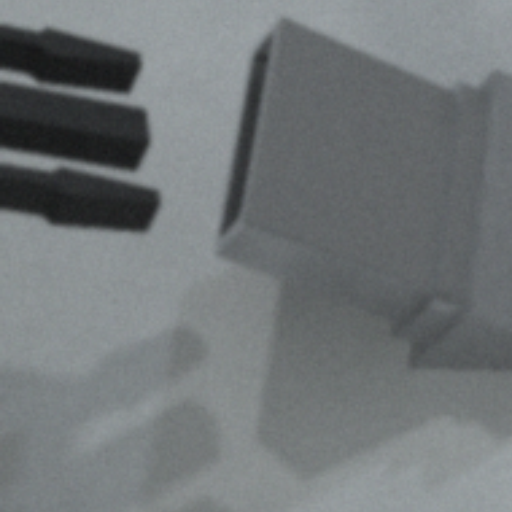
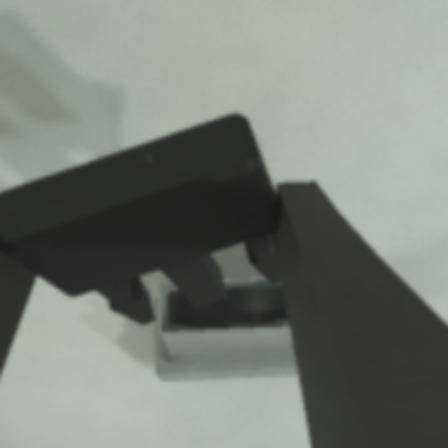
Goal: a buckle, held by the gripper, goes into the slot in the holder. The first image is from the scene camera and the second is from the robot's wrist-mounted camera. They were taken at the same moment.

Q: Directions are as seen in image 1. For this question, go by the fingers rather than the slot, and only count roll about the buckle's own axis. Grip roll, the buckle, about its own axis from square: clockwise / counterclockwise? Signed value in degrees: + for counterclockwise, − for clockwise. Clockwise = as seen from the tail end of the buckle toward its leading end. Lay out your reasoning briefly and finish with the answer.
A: Across its leading end, its midline runs from [136, 156] to [150, 125]
Square in the fingers, that would run from [135, 152] to [151, 129]
So it's rolled about 12° counterclockwise
So: +12
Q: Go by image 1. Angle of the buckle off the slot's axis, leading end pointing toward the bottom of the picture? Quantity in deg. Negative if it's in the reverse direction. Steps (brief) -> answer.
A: Leading end at [143, 141]
10 mm back along its center line: [66, 126]
If it were straight, that would be at [69, 112]
The difference has a component of 14.6 px toward the bottom of the picture
At about 7.62 px/mm, that's 14.6 / 7.62 = 1.9 mm
Its tail end leans asin(1.9 / 10) = 11° that way, so its leading end points toward the top of the picture
So: -11
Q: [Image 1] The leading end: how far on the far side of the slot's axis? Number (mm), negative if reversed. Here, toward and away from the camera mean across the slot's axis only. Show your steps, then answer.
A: Leading end at [143, 141], slot at [247, 132]
Gap along the axis ≈ 13.4 mm
Pushed straight in, it lands at [237, 177]
Its miss has a component of 8.1 px to the near side
Scale that way ≈ 1.95 px/mm
Offset = 8.1 / 1.95 = 4.2 mm
So: -4.2
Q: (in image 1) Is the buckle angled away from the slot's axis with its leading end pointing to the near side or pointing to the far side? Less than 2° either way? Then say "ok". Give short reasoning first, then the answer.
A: Leading end at [143, 141]
10 mm back along its center line: [66, 126]
If it were straight, that would be at [69, 112]
The difference has a component of 1.1 px to the near side
At about 1.52 px/mm, that's 1.1 / 1.52 = 0.7 mm
Its tail end leans asin(0.7 / 10) = 4° that way, so its leading end points to the far side
So: far side
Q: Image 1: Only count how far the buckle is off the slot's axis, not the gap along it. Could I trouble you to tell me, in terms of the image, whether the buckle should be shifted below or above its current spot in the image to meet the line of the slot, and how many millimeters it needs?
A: Above, 6.3 mm
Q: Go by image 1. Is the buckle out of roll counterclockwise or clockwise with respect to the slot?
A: counterclockwise
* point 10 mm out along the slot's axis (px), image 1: [178, 104]
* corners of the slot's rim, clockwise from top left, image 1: [275, 28], [240, 217], [218, 241], [253, 53]
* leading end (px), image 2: [209, 288]
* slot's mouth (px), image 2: [248, 304]
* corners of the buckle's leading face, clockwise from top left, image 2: [134, 296], [277, 250], [287, 279], [140, 326]
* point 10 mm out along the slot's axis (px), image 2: [249, 293]
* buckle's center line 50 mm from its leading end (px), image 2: [121, 181]
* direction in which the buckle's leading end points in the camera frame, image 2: [0.21, 0.43, 0.88]
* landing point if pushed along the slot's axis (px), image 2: [210, 303]
